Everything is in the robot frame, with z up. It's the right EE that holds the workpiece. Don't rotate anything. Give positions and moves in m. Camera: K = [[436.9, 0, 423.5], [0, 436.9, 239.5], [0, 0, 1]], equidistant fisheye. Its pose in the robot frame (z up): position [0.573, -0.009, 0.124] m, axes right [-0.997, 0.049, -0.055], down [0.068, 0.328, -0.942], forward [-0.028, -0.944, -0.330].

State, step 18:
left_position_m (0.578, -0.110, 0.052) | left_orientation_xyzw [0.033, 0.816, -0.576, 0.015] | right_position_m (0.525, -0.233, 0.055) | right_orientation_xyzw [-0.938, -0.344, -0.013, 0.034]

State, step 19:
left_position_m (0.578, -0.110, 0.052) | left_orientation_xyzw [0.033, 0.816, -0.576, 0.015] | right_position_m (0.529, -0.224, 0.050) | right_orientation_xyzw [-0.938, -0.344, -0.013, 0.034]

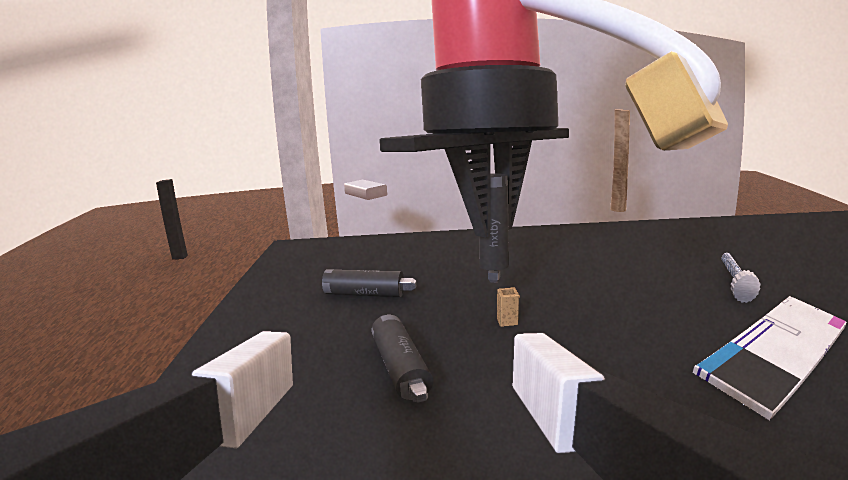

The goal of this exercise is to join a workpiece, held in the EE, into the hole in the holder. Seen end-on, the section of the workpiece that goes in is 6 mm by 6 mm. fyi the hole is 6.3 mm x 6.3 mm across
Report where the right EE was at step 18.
(0.525, -0.233, 0.055)
